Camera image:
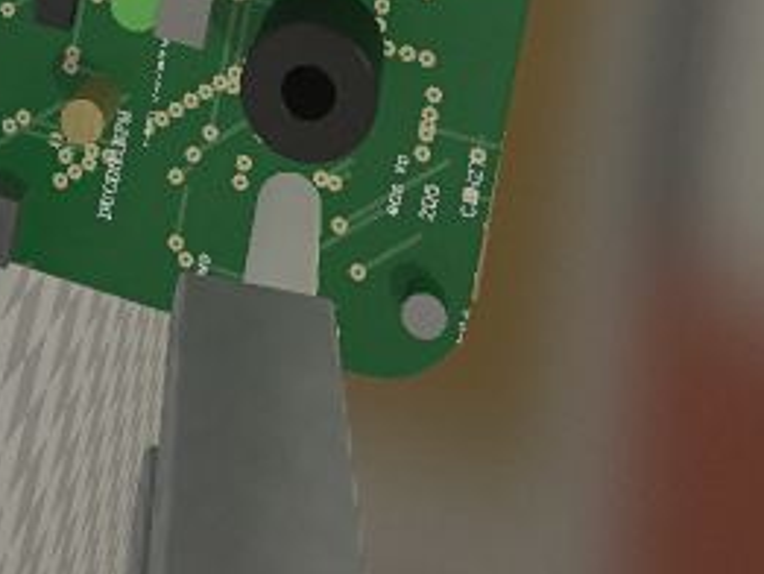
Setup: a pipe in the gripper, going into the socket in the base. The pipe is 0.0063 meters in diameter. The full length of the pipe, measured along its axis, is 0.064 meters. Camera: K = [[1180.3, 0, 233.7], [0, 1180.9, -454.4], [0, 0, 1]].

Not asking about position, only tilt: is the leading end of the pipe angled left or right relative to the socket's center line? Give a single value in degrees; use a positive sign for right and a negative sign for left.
-4
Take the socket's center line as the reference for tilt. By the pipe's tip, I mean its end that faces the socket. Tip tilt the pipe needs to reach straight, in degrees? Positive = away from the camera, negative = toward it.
-6°
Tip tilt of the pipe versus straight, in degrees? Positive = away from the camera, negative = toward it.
+6°
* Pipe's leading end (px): (289, 205)
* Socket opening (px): (307, 94)
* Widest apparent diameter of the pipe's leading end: 68 px
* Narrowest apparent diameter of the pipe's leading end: 63 px
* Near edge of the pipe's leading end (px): (297, 173)
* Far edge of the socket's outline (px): (300, 120)
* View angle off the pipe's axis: 23 degrees
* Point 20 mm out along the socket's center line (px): (284, 176)
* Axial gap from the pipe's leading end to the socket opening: 24.9 mm
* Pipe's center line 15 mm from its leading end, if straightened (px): (265, 295)
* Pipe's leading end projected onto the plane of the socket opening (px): (317, 98)
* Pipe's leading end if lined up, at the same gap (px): (277, 201)
